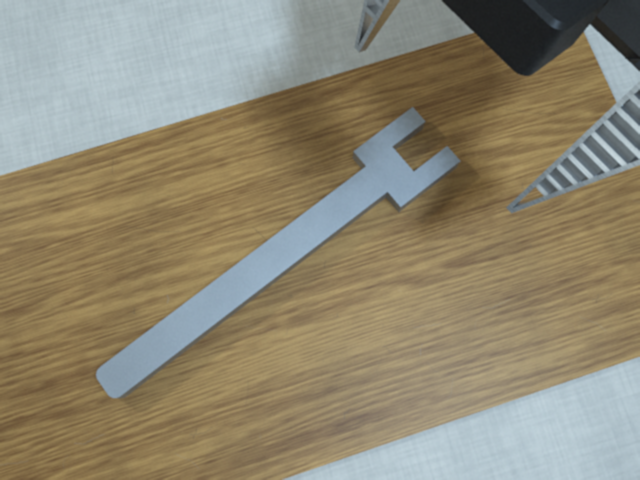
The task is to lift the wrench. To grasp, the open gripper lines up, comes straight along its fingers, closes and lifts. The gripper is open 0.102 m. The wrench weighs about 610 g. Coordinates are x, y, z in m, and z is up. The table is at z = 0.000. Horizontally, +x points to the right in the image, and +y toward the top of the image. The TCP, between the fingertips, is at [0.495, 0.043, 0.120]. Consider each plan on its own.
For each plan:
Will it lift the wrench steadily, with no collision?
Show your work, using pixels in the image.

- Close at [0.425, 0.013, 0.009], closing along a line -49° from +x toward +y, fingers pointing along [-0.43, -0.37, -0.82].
Open fingertips: [242, 183] and [348, 305]
Their height above the table: 0.009 m
Way in: clear.
The fingers overlap it by 0.007 m from their tips.
Width at the pads: 0.021 m
Once gripped, the pads press on it head-on.
Weight: about 610 g
Center of mass: [292, 245]
The pads can hold that.
Answer: Yes

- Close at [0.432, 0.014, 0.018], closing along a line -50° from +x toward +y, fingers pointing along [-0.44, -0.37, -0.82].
Open fingertips: [252, 176] and [360, 301]
Their height above the table: 0.018 m
Way in: clear.
Between the pads: nothing. They close 0.005 m short of it.
Answer: No

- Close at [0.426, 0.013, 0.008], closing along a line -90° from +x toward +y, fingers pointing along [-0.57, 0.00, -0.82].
Open fingertips: [297, 165] and [296, 325]
Their height above the table: 0.008 m
Way in: clear.
The fingers overlap it by 0.008 m from their tips.
They meet a corner or a slope.
That's too steep for friction to hold.
Answer: No

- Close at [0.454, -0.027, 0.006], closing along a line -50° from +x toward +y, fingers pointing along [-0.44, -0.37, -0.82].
Open fingertips: [289, 245] and [398, 372]
Their height above the table: 0.006 m
Way in: a finger hits the wrench at [297, 235].
Answer: No

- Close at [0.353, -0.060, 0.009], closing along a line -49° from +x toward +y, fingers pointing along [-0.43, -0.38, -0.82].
Open fingertips: [119, 298] and [226, 429]
Their height above the table: 0.009 m
Way in: clear.
The fingers overlap it by 0.006 m from their tips.
Width at the pads: 0.020 m
Once gripped, the pads press on it head-on.
Weight: about 610 g
Center of mass: [292, 245]
That's more twist than the pads can resist.
Answer: No

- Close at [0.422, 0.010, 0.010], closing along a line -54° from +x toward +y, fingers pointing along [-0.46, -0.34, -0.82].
Open fingertips: [242, 183] and [338, 313]
Their height above the table: 0.010 m
Way in: clear.
The fingers overlap it by 0.005 m from their tips.
Width at the pads: 0.020 m
Once gripped, the pads press on it head-on.
Weight: about 610 g
Center of mass: [292, 245]
The pads can hold that.
Answer: Yes
